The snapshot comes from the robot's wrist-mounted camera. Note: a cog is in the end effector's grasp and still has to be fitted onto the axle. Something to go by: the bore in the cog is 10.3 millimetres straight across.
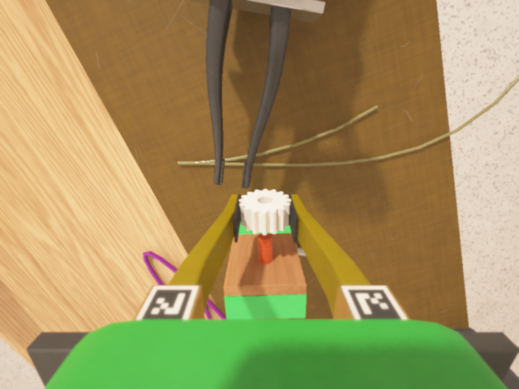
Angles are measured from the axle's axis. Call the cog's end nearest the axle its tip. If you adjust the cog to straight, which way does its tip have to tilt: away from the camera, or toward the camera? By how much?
Toward the camera, 5 degrees
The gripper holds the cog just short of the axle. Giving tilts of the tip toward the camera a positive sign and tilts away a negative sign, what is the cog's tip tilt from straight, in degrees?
-5°
